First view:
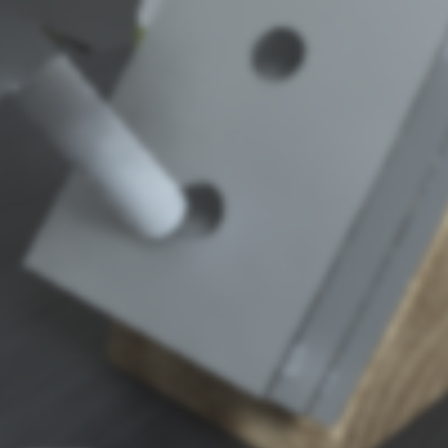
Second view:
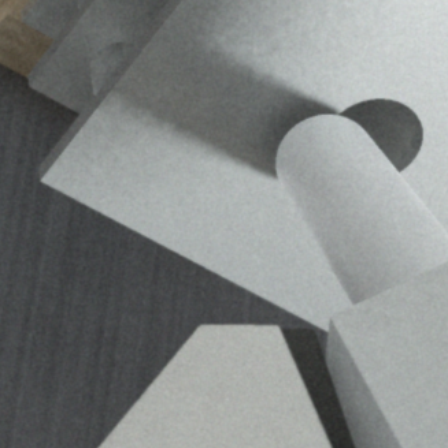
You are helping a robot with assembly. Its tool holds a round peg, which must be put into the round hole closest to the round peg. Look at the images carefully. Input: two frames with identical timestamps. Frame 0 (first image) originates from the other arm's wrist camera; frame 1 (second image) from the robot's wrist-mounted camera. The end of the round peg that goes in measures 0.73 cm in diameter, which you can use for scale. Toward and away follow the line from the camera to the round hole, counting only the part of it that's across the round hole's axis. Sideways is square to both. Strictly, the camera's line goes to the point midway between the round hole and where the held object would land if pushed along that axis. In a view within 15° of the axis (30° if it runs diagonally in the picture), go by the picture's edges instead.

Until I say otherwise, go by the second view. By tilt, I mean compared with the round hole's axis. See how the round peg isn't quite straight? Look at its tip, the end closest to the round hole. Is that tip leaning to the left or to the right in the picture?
Left
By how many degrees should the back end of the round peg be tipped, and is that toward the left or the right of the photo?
5°, toward the left.
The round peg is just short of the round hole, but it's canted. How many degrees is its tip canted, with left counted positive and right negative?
+5°
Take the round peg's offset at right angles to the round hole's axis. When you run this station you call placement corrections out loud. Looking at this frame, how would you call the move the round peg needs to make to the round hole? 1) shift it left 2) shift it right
2
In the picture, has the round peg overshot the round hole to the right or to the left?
It has overshot to the left.
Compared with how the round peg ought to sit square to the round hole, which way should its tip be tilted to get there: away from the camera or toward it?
Toward it
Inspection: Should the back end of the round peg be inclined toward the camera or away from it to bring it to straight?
The back end should be inclined 12° away from the camera.
